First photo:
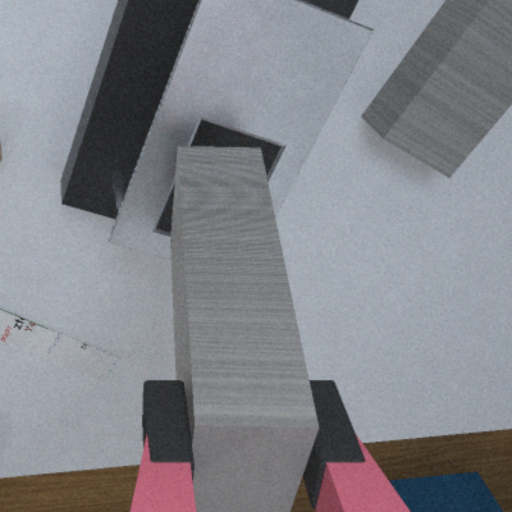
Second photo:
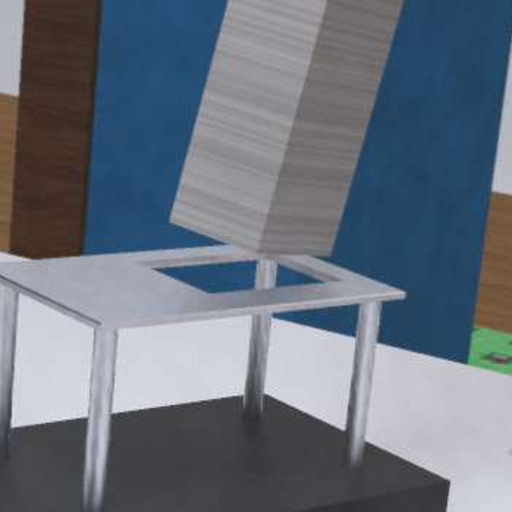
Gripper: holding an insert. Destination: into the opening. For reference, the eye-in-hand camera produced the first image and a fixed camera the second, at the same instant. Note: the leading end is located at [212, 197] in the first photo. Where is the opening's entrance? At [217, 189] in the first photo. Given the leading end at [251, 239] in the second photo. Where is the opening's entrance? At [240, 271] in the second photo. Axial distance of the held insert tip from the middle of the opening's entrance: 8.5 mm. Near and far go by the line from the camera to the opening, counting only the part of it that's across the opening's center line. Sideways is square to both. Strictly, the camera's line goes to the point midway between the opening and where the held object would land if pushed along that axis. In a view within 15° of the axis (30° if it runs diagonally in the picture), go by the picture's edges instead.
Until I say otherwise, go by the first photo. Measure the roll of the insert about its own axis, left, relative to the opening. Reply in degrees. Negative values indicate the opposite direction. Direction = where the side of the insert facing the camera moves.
19
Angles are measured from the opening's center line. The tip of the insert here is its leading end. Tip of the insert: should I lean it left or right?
Left.
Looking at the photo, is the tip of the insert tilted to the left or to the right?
To the right.
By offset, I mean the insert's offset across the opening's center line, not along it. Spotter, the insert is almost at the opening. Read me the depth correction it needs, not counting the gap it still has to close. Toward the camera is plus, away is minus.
-2.6 mm
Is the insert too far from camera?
No
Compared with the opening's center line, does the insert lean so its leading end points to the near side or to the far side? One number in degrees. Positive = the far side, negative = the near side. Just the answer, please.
-5
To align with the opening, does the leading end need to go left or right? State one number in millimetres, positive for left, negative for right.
-2.1
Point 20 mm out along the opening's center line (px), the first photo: [229, 218]
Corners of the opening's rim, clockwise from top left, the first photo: [201, 120], [282, 147], [230, 251], [155, 229]
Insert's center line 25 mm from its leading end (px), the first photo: [218, 248]
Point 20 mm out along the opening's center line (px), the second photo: [248, 187]
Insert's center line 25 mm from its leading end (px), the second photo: [280, 134]
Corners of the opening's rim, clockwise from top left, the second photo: [140, 262], [266, 252], [338, 280], [210, 292]
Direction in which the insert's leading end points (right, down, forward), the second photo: [-0.27, 0.94, 0.21]
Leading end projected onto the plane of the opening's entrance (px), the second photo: [248, 274]
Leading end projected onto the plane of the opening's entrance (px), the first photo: [207, 185]
